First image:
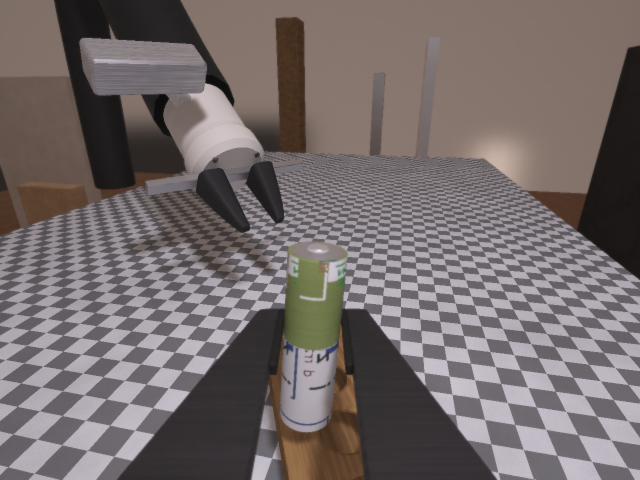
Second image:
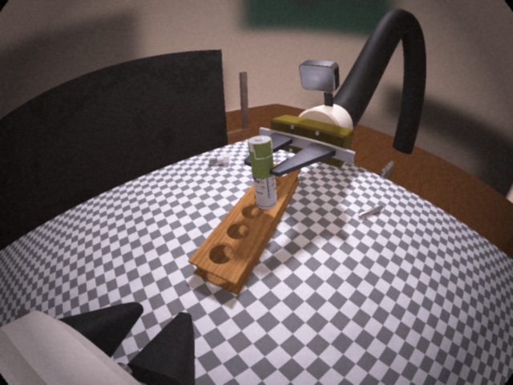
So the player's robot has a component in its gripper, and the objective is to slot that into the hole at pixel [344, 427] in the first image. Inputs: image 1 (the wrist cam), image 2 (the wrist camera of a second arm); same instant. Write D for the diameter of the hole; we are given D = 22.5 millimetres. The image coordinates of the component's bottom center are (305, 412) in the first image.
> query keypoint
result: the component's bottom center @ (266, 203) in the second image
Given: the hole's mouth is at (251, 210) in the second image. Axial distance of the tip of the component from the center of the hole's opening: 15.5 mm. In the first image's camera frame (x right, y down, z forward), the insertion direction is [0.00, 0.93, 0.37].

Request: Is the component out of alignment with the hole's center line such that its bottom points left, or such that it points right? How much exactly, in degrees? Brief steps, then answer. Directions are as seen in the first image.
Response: Bottom at (305, 412)
50 mm back along its center line: (314, 301)
If it were straight, that would be at (303, 306)
The difference has a component of 9.9 px right
At about 2.77 px/mm, that's 9.9 / 2.77 = 3.6 mm
Its top leans asin(3.6 / 50) = 4° that way, so its bottom points left
Answer: left, 4°
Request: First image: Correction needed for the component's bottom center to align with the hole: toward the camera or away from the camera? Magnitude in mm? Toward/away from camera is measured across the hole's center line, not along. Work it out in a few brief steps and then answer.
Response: The first image: bottom at (305, 412), hole at (344, 427)
The second image: bottom at (266, 203), hole at (251, 210)
Let g be the gap along the axis, d the offset away from the first image's camera, and s the offset to the right in the first image
s ≈ -16.6 mm
In the first image it looks 4.5 mm out along the axis: 0.66 g + 0.75 d + 0.05 s = 4.5
In the second image it looks 7.3 mm out along the axis: 0.76 g - 0.48 d + 0.45 s = 7.3
Solving: g = 15.4 mm, d = -6.4 mm
Answer: away, 6.4 mm
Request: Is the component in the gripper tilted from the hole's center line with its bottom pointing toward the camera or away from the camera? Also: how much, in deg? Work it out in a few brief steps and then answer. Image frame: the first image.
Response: If it were straight, the component would be seen about 43° from end-on
It's seen about 47° from end-on
Its top leans 47 - 43 = 4° away from the camera, so its bottom points toward the camera
Answer: toward, 4°
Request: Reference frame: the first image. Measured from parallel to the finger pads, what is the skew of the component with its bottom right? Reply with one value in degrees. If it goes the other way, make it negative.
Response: -4
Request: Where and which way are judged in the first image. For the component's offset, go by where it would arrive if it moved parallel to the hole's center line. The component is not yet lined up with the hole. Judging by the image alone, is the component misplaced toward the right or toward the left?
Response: Toward the left
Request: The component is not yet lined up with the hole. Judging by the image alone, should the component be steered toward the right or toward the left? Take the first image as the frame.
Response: Toward the right
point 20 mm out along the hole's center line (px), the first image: (346, 392)
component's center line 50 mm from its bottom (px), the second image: (261, 160)
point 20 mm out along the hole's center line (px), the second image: (250, 196)
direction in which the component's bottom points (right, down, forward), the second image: [0.12, 0.81, 0.58]
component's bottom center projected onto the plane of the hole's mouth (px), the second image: (266, 214)
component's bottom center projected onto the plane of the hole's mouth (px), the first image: (306, 439)
